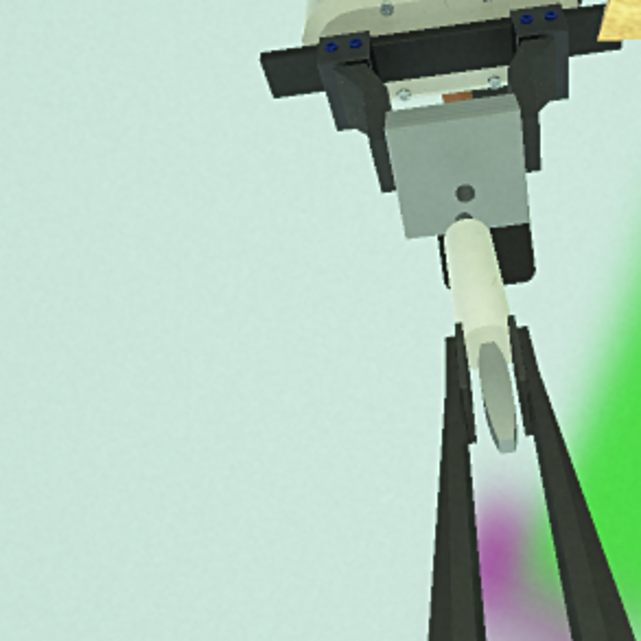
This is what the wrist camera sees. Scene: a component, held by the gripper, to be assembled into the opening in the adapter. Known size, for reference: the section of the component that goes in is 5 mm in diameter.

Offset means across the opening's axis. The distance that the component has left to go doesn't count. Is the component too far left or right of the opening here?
left
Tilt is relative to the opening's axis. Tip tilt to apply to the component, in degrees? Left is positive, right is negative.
-2°
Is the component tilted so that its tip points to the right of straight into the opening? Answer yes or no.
no
